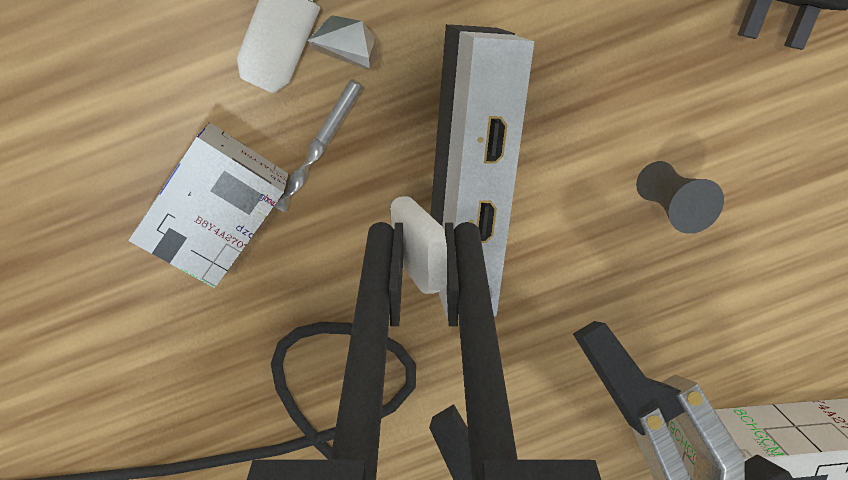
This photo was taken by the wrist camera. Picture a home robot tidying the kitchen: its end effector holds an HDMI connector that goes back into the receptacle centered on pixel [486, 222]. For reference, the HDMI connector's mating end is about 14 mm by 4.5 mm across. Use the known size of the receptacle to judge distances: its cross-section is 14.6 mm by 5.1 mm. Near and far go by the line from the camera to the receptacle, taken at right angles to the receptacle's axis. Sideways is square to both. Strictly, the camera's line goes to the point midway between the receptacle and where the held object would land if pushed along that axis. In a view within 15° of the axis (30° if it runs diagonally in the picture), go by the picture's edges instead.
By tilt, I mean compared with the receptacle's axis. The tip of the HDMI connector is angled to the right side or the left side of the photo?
It is angled to the left side.
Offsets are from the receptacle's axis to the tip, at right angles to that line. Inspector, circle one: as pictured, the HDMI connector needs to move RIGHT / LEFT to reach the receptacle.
Right
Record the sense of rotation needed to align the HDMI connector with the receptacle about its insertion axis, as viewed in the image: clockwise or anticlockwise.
clockwise
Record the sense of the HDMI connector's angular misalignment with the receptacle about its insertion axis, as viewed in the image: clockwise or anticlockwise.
anticlockwise
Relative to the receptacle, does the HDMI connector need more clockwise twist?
Yes.
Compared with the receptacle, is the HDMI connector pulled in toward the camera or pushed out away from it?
Pulled in
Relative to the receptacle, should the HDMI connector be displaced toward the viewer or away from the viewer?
Away from the viewer
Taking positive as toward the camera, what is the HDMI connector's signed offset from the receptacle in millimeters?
+17.0 mm
